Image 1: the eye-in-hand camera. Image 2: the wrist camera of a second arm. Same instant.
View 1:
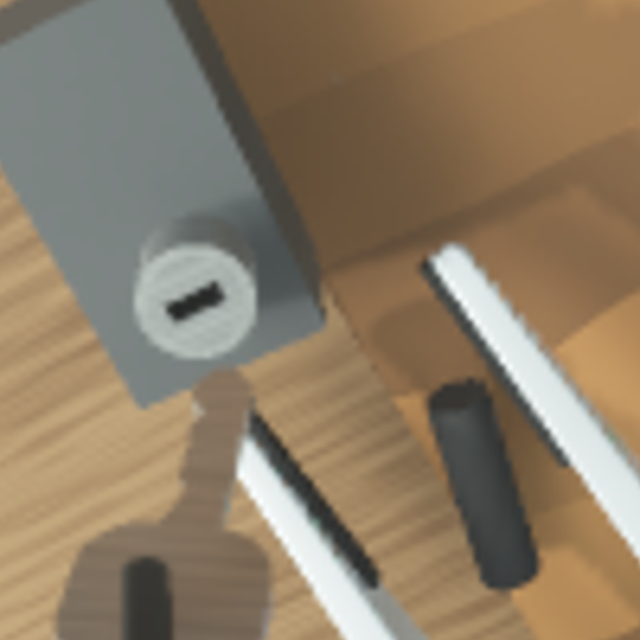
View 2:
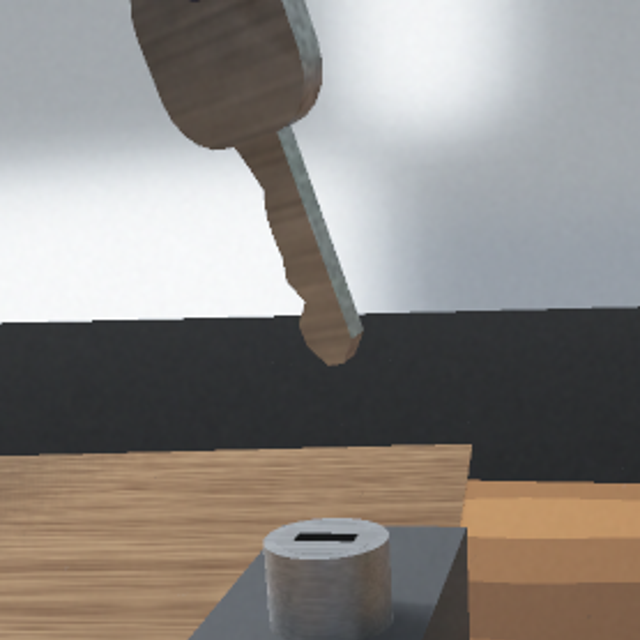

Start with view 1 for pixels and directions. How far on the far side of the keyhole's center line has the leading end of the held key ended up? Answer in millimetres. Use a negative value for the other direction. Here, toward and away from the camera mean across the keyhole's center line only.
-0.3

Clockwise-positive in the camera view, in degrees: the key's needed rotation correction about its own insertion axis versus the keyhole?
-24°

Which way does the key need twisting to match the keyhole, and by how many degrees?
Counterclockwise, 24°

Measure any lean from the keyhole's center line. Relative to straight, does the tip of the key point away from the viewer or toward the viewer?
toward

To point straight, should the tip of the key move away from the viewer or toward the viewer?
away

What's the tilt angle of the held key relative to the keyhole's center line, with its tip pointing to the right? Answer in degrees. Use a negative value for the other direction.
9

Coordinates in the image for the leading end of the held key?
[227, 377]

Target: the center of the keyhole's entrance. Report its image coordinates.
[195, 302]

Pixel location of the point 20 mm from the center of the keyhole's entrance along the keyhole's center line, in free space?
[192, 362]

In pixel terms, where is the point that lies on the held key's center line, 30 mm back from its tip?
[183, 541]

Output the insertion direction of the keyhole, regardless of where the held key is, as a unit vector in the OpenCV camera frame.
[0.02, -0.51, 0.86]

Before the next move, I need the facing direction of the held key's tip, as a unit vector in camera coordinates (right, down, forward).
[0.18, -0.69, 0.70]

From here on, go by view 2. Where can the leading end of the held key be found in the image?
[341, 360]

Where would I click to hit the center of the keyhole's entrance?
[325, 537]

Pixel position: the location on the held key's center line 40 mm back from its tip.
[225, 43]

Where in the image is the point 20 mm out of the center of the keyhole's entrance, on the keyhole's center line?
[316, 394]

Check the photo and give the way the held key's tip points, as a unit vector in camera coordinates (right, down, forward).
[0.35, 0.86, 0.38]

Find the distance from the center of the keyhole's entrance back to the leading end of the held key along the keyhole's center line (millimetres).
24.8 mm

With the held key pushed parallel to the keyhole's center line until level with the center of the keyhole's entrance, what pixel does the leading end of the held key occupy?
[352, 542]

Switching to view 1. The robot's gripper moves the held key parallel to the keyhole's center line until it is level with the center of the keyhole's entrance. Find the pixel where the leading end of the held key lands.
[227, 301]

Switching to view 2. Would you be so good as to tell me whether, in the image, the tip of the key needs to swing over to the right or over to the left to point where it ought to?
It needs to swing 16° over to the left.

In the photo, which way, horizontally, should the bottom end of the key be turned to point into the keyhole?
Left
